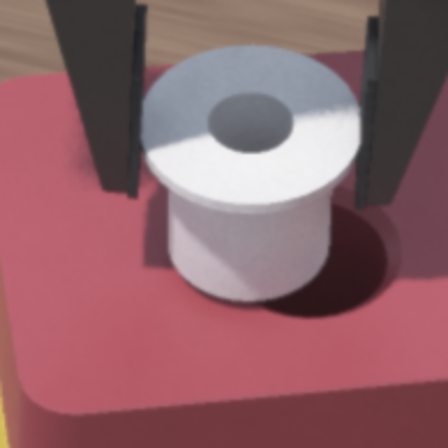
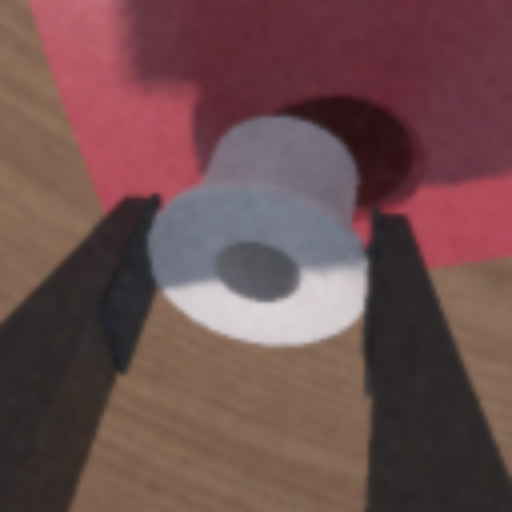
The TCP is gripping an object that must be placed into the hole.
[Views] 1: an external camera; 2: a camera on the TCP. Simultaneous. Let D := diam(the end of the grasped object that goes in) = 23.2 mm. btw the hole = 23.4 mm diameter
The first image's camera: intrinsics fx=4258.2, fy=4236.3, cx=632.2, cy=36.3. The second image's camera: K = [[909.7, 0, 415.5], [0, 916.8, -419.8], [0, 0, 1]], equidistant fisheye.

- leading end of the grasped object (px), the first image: (248, 241)
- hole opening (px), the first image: (308, 248)
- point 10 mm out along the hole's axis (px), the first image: (312, 202)
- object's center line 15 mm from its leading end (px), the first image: (249, 169)
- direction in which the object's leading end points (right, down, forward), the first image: [-0.08, 0.71, 0.70]
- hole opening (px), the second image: (340, 161)
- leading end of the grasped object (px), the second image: (284, 173)
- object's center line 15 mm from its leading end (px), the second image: (268, 231)
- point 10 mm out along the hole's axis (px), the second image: (335, 197)
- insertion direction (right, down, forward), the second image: [0.00, 0.00, 1.00]
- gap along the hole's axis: 2.5 mm
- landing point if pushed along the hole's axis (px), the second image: (286, 165)
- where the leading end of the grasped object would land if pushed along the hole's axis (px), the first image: (247, 252)

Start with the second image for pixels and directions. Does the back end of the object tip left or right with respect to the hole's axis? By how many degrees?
1.7° left

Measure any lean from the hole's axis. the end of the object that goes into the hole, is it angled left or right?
right

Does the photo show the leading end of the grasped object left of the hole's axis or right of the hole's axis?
left

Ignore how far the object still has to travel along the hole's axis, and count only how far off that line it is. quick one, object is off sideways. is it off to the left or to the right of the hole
to the left

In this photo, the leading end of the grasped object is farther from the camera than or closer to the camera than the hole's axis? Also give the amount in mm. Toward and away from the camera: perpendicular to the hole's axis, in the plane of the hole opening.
2.8 mm farther

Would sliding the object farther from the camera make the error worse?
Yes
